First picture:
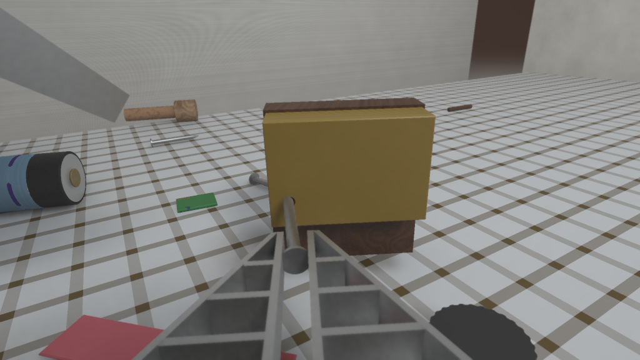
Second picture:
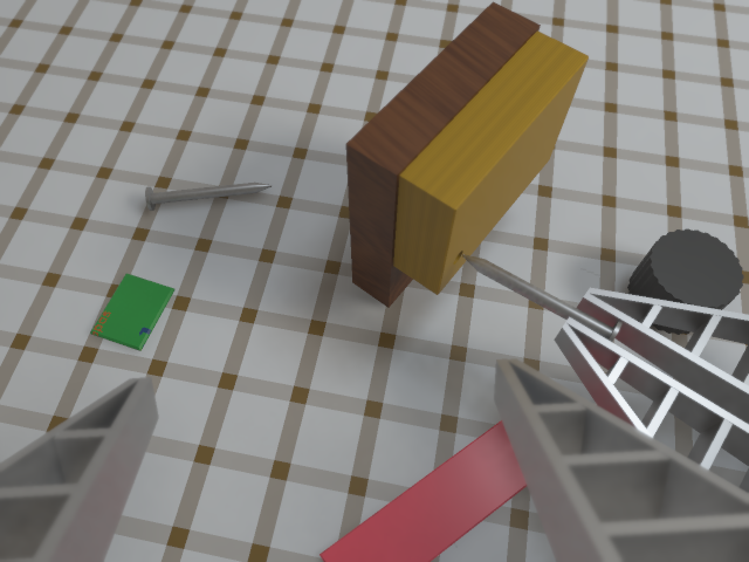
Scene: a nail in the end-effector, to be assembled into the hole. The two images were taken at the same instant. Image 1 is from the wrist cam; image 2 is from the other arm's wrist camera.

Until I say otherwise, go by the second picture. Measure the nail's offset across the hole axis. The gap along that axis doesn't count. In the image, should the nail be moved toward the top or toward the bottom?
Bottom
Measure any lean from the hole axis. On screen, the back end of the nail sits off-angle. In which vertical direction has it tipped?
Up
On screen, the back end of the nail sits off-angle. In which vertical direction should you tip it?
Down
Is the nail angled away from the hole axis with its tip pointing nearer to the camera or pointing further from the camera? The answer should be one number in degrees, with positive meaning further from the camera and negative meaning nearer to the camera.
-2.2
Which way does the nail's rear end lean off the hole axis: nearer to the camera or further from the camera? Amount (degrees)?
Further, 2.2°
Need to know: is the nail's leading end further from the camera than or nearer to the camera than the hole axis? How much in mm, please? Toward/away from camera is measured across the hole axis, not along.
Nearer, 3.4 mm
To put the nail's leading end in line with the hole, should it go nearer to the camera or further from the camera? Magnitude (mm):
Further, 3.4 mm
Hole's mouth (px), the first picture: [289, 202]
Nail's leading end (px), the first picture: [287, 195]
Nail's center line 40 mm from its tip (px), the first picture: [295, 255]
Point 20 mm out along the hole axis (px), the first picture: [288, 228]
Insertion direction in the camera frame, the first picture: [-0.06, -0.38, 0.92]
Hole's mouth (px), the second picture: [458, 257]
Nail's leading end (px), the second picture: [462, 255]
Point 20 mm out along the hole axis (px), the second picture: [521, 298]
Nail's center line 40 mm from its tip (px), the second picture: [603, 331]
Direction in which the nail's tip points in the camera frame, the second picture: [-0.83, -0.48, 0.27]
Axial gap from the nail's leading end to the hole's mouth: 1.3 mm
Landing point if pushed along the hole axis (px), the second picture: [458, 252]
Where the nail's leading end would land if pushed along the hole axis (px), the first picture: [287, 193]
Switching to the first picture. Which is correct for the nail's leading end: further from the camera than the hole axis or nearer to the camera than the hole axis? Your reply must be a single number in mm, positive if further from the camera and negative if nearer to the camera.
-3.4
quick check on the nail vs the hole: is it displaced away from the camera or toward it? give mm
toward the camera, 3.4 mm
